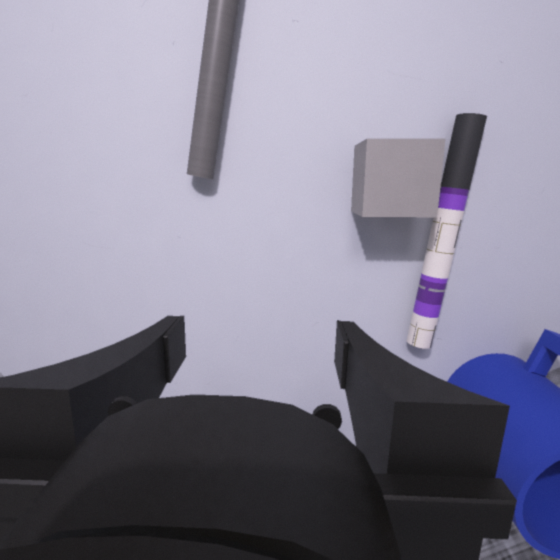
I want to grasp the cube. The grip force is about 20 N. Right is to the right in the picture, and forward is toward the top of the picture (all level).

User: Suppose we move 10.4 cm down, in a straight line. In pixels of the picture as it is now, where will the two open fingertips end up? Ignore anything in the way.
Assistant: (229, 271) and (316, 274)

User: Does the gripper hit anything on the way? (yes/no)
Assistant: no
